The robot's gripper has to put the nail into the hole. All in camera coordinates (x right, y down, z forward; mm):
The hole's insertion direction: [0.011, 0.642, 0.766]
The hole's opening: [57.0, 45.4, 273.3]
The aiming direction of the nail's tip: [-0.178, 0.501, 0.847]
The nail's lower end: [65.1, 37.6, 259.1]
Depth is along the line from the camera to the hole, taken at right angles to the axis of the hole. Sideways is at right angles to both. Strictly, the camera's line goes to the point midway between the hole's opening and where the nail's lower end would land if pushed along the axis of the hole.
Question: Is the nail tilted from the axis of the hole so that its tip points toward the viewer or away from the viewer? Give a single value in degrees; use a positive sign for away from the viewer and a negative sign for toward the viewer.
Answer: 4
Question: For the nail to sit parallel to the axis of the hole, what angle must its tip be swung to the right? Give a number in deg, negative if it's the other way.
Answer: 14
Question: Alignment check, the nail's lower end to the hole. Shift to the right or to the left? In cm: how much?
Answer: 0.88 cm left
